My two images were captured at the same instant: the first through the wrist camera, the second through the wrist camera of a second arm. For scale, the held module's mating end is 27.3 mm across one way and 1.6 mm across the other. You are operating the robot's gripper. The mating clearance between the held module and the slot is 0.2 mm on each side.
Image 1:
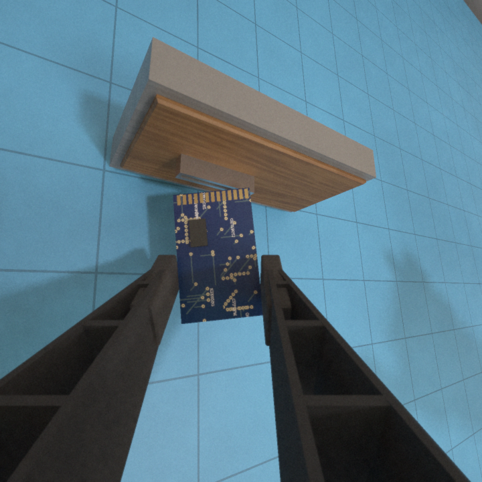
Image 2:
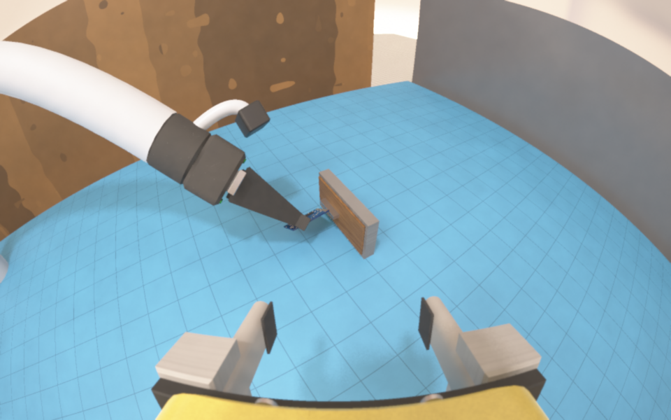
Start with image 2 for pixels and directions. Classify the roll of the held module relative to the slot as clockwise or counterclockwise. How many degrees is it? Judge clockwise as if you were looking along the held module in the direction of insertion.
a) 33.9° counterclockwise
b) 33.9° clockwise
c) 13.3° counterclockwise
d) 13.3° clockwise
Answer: a
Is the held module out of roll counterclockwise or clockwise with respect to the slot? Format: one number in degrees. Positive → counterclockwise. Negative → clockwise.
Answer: 33.9
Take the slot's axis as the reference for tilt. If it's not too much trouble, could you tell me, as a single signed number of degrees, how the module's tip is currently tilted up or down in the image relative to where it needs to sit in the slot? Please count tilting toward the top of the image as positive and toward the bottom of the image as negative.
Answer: +5.8°
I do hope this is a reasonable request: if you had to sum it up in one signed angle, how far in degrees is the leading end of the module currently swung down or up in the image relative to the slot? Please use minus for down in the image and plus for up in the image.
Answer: +5.8°
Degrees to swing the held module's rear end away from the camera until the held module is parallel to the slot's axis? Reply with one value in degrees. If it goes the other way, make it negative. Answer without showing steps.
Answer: 4.7
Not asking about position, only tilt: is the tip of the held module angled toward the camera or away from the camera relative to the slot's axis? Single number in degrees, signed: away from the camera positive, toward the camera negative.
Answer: 4.7
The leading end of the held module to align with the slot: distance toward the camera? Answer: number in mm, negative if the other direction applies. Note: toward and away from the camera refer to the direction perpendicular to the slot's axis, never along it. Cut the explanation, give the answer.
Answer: 2
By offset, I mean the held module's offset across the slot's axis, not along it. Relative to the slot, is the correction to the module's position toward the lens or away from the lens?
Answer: Toward the lens
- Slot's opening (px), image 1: (217, 185)
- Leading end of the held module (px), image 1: (211, 191)
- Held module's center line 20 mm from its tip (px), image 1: (216, 246)
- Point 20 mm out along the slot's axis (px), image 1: (215, 238)
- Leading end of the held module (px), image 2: (323, 209)
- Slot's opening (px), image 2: (326, 209)
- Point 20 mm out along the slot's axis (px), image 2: (309, 216)
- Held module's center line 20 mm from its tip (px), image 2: (307, 217)
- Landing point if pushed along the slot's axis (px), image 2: (325, 208)
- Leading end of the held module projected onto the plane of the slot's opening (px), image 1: (211, 184)
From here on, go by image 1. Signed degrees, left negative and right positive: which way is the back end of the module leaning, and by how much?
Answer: +6.4°
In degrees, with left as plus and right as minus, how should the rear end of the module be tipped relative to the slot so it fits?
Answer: +6.4°
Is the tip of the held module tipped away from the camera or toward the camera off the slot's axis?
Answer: Toward
